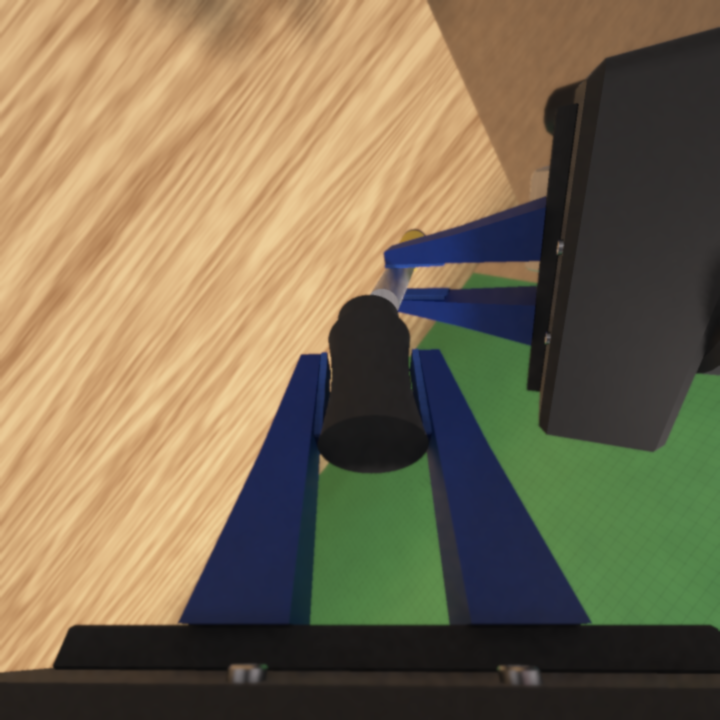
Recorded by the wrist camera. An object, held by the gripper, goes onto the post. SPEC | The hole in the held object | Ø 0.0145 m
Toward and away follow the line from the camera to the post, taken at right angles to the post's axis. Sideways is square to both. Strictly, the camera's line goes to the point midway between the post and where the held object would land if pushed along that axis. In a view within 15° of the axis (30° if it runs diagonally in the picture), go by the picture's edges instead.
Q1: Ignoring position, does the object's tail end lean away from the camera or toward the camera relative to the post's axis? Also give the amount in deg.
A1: 3 degrees away
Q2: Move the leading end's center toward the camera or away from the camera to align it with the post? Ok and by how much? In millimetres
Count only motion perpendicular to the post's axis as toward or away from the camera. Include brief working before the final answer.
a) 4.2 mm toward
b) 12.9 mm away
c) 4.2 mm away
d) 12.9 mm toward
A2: Leading end at (368, 320), post at (382, 304)
Gap along the axis ≈ 23.9 mm
Pushed straight on, it lands at (382, 293)
Its miss has a component of 9.1 px toward the camera
Scale that way ≈ 2.17 px/mm
Offset = 9.1 / 2.17 = 4.2 mm
Answer: c
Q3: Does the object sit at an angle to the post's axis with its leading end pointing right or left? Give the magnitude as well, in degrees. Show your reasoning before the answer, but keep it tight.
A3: Leading end at (368, 320)
50 mm back along its center line: (372, 442)
If it were straight, that would be at (316, 415)
The difference has a component of 63.2 px right
At about 4.05 px/mm, that's 63.2 / 4.05 = 15.6 mm
Its tail end leans asin(15.6 / 50) = 18° that way, so its leading end points left
Answer: 18 degrees left
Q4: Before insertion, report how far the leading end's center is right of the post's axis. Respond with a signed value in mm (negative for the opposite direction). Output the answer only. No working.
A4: -2.1
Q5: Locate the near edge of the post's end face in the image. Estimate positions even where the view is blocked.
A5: (389, 290)
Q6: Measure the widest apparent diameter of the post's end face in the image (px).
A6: 32
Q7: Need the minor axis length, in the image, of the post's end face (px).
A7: 29
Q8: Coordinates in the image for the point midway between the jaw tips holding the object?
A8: (369, 360)
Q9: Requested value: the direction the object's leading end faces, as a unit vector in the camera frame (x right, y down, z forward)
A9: [0.01, -0.71, 0.71]
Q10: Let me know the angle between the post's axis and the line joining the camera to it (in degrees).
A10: 28
